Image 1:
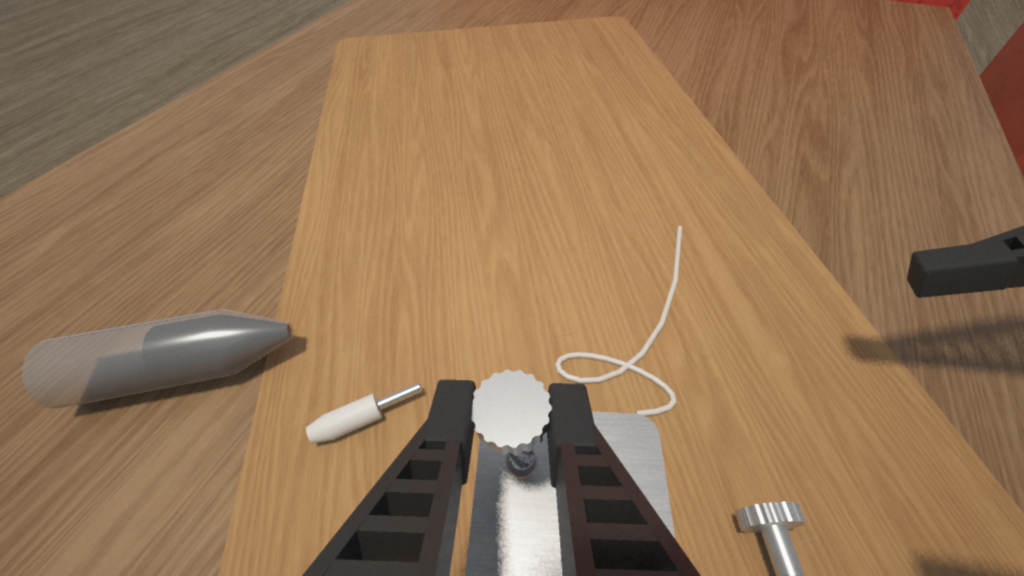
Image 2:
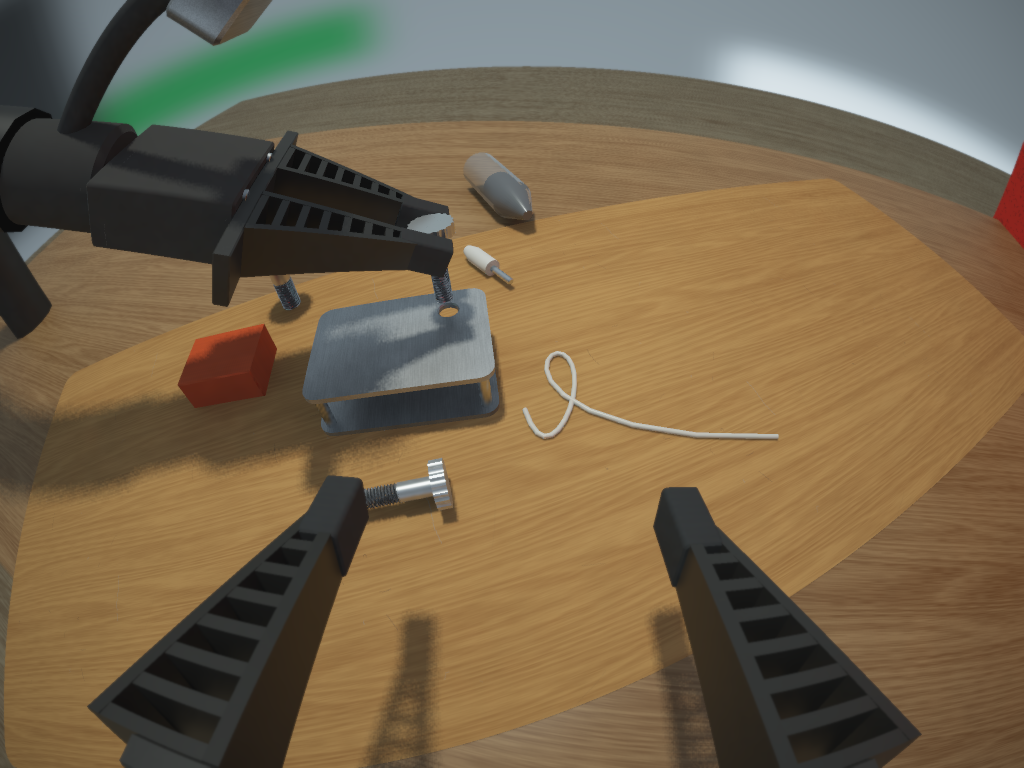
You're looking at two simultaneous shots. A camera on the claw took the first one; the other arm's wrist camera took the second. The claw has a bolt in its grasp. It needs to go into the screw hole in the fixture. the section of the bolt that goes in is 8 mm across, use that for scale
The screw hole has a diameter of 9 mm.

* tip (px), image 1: (521,456)
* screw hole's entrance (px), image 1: (521,461)
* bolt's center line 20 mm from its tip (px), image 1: (516,433)
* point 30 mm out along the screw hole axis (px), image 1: (521,425)
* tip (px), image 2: (444,298)
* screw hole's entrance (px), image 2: (448,309)
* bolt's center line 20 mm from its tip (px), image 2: (437,260)
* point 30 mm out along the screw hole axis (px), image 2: (437,254)
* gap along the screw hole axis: 6.5 mm
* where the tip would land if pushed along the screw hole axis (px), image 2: (446,310)
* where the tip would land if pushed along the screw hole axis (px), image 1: (521,463)
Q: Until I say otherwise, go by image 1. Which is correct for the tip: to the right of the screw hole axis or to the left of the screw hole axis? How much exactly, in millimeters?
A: 0.0 mm
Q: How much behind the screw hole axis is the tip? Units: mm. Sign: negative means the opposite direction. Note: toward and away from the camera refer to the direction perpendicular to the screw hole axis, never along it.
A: -0.7
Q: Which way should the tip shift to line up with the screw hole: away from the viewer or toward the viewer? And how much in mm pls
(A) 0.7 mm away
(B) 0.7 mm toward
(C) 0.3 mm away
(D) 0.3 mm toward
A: A
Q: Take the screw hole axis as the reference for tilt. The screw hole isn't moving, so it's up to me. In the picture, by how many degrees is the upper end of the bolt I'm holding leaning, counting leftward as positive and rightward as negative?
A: 4°
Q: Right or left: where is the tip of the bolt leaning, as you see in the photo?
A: right
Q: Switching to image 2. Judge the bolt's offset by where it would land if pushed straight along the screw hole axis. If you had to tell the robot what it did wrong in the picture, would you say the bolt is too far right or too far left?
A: I'd say it's too far left.
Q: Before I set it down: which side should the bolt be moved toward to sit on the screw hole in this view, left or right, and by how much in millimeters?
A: Right, 0.7 millimeters
